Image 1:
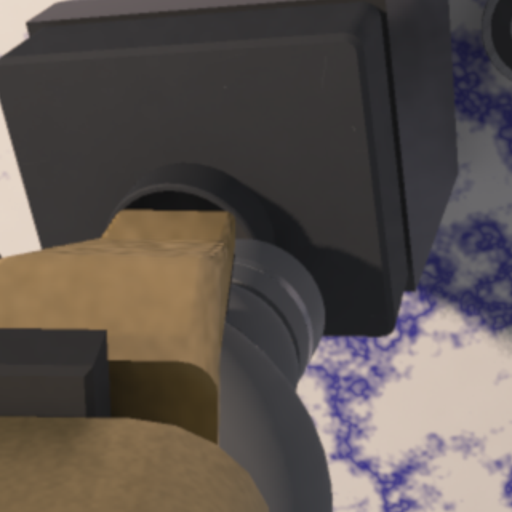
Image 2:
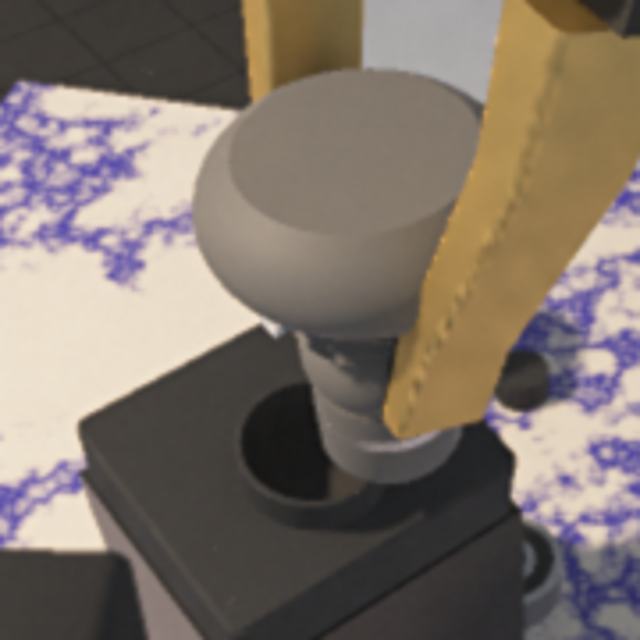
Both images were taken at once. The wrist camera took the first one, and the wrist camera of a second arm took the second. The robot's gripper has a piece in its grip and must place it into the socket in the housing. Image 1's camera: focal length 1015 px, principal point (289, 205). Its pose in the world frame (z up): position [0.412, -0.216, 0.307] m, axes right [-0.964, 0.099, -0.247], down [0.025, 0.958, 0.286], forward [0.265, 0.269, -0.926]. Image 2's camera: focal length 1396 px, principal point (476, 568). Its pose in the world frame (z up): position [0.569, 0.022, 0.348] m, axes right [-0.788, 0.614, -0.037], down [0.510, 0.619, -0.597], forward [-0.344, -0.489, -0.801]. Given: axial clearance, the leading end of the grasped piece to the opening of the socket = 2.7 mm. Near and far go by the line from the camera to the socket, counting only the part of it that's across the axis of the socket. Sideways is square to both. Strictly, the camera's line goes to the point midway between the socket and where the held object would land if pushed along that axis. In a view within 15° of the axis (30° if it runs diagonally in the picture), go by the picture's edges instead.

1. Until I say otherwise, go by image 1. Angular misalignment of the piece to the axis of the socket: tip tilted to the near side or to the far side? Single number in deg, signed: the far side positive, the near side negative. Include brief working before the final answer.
Tip at (253, 307)
10 mm back along its center line: (236, 329)
If it were straight, that would be at (239, 336)
The difference has a component of 5.2 px to the near side
At about 4.4 px/mm, that's 5.2 / 4.4 = 1.2 mm
Its rear end leans asin(1.2 / 10) = 7° that way, so its tip points to the far side
Answer: 7
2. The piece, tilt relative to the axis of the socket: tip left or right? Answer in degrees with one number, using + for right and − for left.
6
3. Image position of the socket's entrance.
(182, 259)
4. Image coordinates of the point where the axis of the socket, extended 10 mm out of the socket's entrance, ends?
(164, 286)
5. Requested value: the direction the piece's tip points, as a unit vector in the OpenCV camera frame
[0.26, -0.31, 0.91]
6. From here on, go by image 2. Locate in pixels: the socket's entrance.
(312, 440)
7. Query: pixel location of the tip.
(392, 431)
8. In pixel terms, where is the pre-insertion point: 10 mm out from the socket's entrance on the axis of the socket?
(311, 412)
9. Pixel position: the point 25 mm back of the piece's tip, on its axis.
(381, 345)
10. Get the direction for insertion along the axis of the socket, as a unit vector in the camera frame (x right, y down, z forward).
[-0.07, 0.48, 0.88]
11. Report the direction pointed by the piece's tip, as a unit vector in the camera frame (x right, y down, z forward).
[0.03, 0.57, 0.82]
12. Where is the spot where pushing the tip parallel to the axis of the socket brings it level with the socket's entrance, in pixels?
(391, 438)
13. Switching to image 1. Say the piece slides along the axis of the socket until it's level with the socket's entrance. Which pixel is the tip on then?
(256, 299)
